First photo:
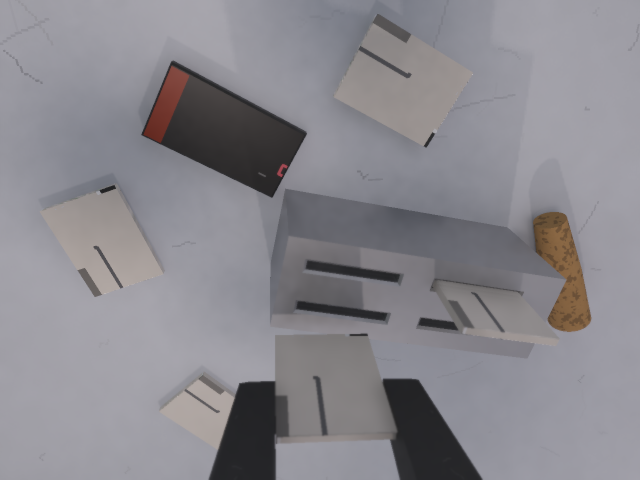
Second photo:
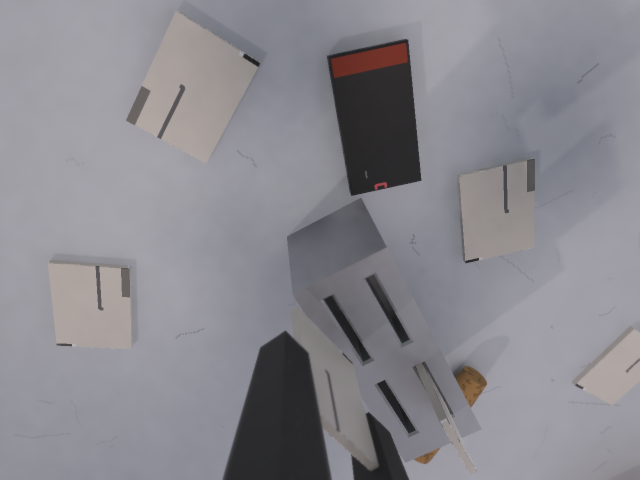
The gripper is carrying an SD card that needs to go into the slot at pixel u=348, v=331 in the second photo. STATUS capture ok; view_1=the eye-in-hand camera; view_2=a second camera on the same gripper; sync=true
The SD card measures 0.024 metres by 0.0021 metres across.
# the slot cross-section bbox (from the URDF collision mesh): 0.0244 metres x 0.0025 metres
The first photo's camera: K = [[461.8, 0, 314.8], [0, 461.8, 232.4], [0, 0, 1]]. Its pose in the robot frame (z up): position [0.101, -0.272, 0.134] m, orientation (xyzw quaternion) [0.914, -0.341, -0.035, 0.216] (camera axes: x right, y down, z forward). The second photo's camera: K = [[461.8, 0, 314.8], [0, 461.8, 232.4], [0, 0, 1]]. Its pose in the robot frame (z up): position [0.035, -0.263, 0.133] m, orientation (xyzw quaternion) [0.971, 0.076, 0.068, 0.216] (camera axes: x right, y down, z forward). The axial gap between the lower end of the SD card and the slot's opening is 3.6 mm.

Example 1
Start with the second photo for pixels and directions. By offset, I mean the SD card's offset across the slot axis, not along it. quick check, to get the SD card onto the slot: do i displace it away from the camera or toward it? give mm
away from the camera, 2.9 mm
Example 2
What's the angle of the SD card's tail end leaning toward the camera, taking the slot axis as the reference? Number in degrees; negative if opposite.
0
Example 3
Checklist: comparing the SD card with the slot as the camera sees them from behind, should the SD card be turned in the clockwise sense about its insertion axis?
Yes
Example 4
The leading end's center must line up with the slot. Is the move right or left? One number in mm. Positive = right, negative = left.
7.0
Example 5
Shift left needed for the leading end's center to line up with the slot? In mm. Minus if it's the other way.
-7.0
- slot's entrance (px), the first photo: (342, 312)
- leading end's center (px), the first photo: (321, 337)
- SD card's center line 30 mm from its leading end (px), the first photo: (335, 430)
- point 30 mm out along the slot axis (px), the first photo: (362, 397)
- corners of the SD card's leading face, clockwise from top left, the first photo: (274, 334), (367, 333), (366, 339), (274, 341)
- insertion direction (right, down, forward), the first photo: [-0.08, -0.42, 0.90]
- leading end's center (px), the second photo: (322, 337)
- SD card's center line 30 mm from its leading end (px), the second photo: (339, 431)
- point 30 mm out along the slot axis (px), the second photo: (371, 420)
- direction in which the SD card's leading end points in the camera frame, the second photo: [-0.10, -0.43, 0.90]
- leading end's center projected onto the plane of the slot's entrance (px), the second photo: (321, 328)
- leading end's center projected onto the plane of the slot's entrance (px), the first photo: (320, 328)
